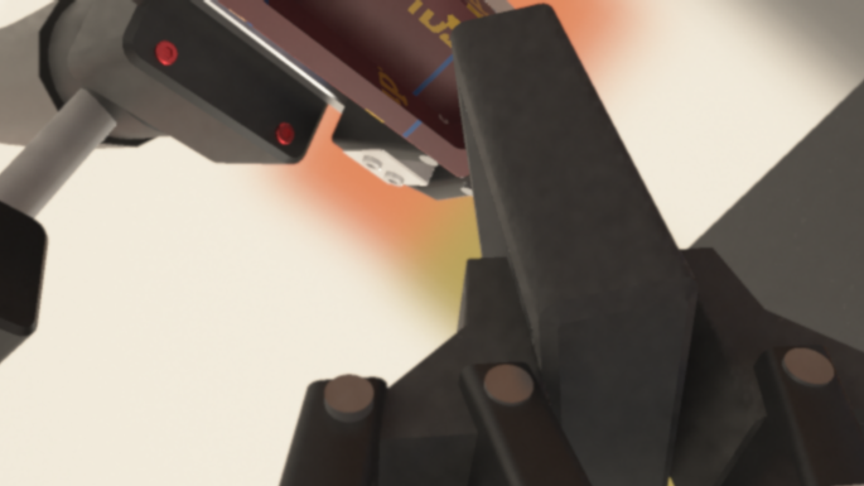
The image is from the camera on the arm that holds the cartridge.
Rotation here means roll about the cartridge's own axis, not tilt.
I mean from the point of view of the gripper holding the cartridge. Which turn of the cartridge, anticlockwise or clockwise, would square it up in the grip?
Clockwise
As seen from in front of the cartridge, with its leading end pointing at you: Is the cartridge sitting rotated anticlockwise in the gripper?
No
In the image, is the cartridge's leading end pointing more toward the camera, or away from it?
Away
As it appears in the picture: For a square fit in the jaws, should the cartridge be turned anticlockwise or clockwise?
Clockwise
